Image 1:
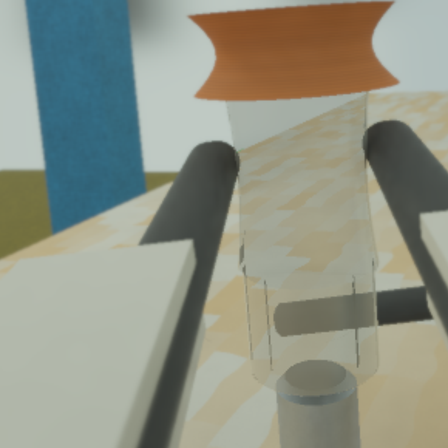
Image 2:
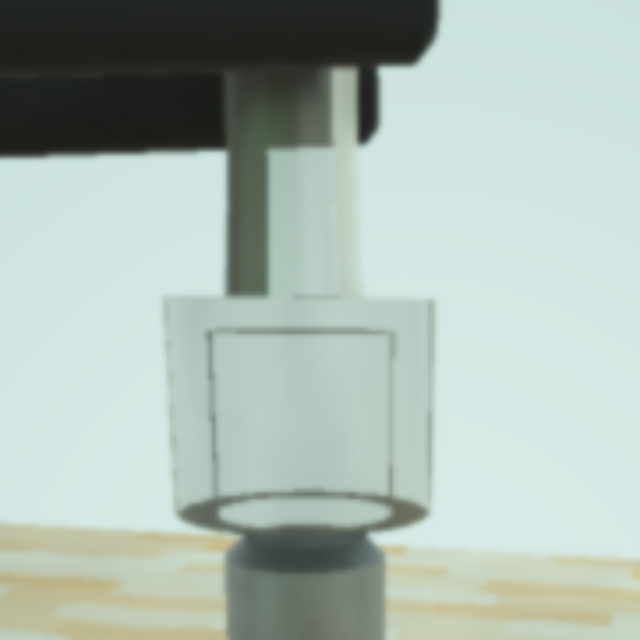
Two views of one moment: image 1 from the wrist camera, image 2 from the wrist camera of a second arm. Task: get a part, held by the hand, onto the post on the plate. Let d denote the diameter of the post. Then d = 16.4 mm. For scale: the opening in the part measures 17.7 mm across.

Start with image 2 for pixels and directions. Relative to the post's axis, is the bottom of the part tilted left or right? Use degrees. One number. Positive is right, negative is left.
0
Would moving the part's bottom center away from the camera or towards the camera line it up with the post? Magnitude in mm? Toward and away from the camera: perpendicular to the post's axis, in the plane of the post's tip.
0.0 mm
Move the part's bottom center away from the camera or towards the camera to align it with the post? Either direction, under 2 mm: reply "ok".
ok
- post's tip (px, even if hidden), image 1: (315, 374)
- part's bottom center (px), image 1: (314, 363)
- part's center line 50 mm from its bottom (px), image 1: (298, 116)
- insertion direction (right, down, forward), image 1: [0.07, 0.99, 0.14]
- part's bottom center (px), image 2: (304, 511)
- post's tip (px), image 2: (304, 535)
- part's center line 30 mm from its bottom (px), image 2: (298, 189)
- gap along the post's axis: 2.4 mm
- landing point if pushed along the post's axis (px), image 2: (304, 535)
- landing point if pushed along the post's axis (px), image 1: (315, 374)
